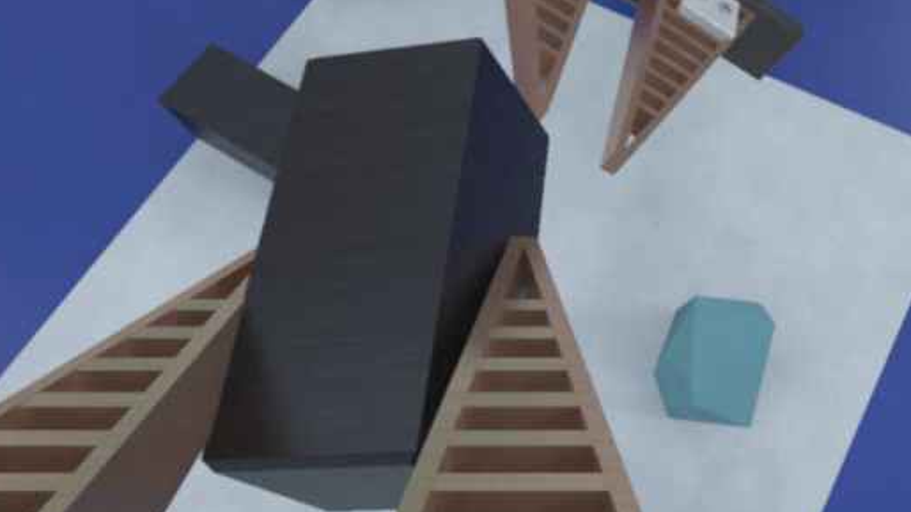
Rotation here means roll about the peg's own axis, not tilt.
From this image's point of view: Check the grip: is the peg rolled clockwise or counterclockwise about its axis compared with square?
Counterclockwise
